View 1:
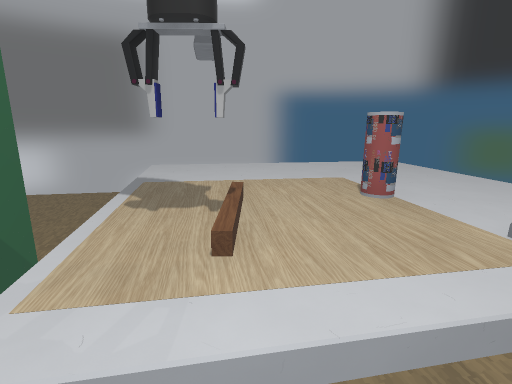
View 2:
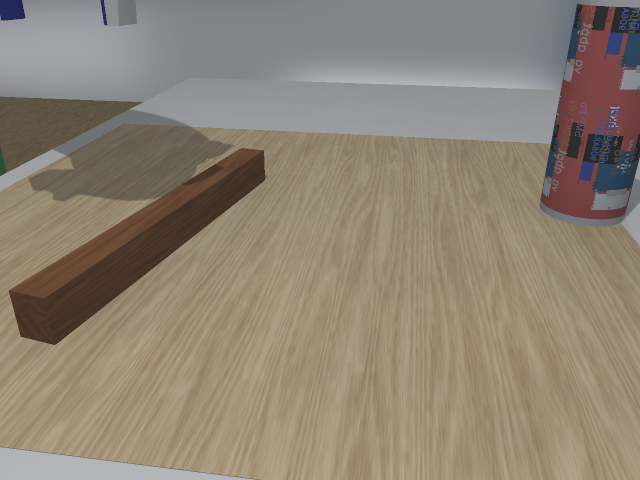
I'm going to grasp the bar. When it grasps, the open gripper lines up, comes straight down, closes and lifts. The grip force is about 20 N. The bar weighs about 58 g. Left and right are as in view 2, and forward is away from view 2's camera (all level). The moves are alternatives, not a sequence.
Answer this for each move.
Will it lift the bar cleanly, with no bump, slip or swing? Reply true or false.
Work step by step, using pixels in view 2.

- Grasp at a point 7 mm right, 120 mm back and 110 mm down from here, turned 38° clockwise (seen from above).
Open fingertips: (1, 297) and (22, 371)
Their height above the table: 10 mm
Way in: clear.
The fingers overlap it by 13 mm from their tips.
They only catch its edge, so the first finger pushes it aside.
Answer: false

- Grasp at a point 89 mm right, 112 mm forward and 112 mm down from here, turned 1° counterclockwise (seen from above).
Open fingertips: (224, 158) and (298, 167)
Their height above the table: 8 mm
Way in: clear.
Between the pads: nothing. They close 7 mm to the side of it.
Answer: false

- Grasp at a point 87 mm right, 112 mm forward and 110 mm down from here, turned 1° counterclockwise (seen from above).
Open fingertips: (221, 156) and (296, 165)
Their height above the table: 10 mm
Way in: clear.
Between the pads: nothing. They close 6 mm to the side of it.
Answer: false

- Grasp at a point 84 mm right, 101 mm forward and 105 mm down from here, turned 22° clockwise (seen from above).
Open fingertips: (226, 150) and (283, 167)
Their height above the table: 15 mm
Way in: clear.
The fingers overlap it by 8 mm from their tips.
They meet a corner or a slope.
That's too steep for friction to hold.
Answer: false

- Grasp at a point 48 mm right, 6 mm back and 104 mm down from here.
Open fingertips: (127, 204) and (220, 218)
Their height above the table: 16 mm
Way in: clear.
The fingers overlap it by 7 mm from their tips.
Width at the pads: 17 mm
Once gripped, the pads press on it head-on.
Weight: about 58 g
Center of mass: (173, 219), 1 mm horizontally from the middle of where it's gripped
The pads can hold that.
Answer: true

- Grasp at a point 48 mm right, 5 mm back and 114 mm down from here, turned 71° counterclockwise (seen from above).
Open fingertips: (130, 243) and (214, 209)
Their height above the table: 7 mm
Way in: a finger hits the bar at (213, 184).
Answer: false

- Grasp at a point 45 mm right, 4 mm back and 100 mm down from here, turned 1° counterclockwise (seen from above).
Open fingertips: (123, 197) and (216, 210)
Their height above the table: 20 mm
Way in: clear.
The fingers overlap it by 3 mm from their tips.
Width at the pads: 18 mm
Once gripped, the pads press on it head-on.
Weight: about 58 g
Center of mass: (173, 219), 2 mm horizontally from the middle of where it's gripped
The pads can hold that.
Answer: true

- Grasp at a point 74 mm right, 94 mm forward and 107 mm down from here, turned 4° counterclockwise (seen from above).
Open fingertips: (200, 160) and (278, 168)
Their height above the table: 13 mm
Way in: clear.
The fingers overlap it by 11 mm from their tips.
Width at the pads: 18 mm
Once gripped, the pads press on it head-on.
Weight: about 58 g
Center of mass: (173, 219), 106 mm horizontally from the middle of where it's gripped
The pads can hold that.
Answer: true
